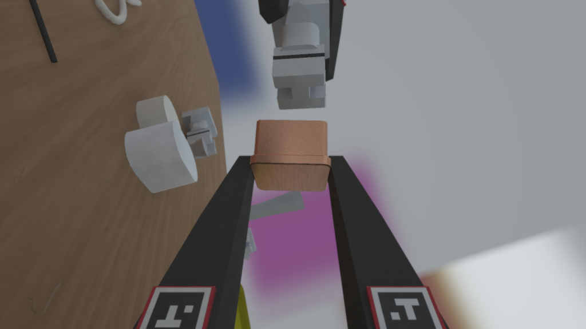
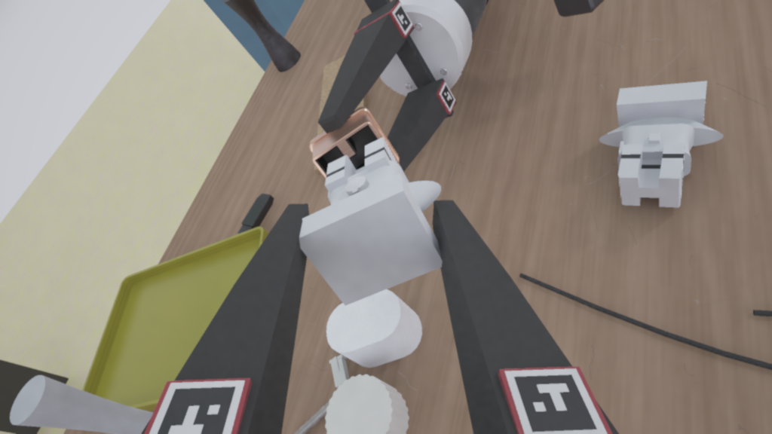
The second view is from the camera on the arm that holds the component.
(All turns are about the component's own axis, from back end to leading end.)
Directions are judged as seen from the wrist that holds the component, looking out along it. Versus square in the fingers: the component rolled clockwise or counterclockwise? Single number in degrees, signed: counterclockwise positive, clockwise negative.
26.4
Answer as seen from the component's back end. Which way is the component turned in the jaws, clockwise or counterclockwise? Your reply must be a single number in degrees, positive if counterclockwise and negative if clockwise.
26.4
